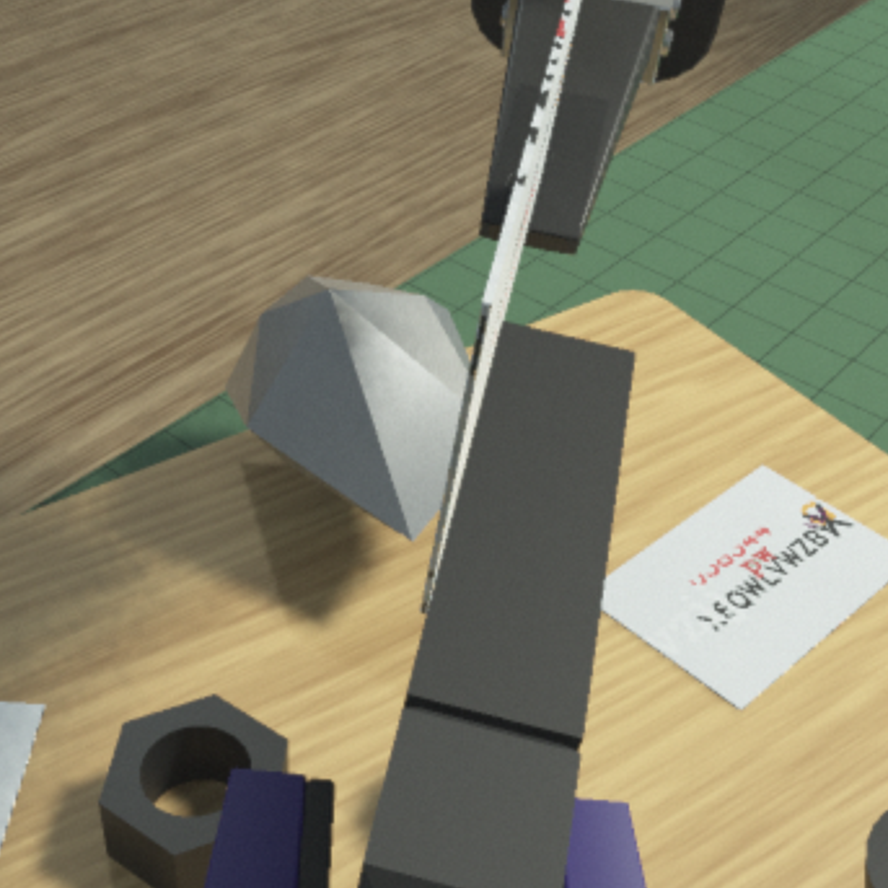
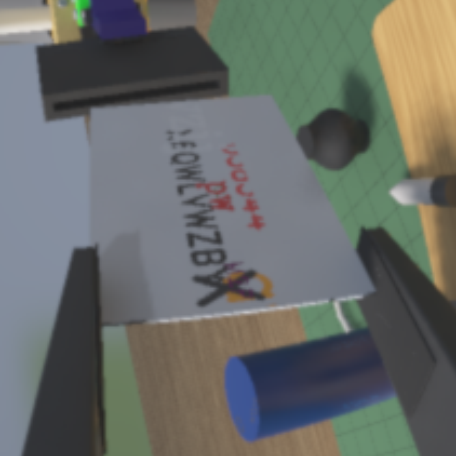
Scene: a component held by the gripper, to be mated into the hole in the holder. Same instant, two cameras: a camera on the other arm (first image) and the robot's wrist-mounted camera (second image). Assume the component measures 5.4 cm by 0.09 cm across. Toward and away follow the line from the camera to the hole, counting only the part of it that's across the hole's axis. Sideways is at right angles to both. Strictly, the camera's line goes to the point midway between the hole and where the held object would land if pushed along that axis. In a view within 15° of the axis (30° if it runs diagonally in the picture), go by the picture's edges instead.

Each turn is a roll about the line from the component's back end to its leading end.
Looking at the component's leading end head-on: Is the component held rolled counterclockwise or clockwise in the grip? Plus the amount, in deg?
clockwise, 3°
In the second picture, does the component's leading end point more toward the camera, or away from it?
away
